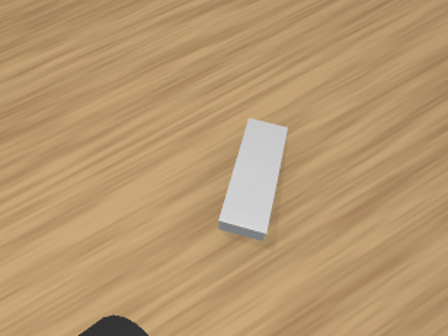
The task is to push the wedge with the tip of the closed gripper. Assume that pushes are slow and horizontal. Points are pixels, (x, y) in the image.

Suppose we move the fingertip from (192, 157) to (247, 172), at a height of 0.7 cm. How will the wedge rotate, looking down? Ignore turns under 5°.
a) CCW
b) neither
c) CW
c
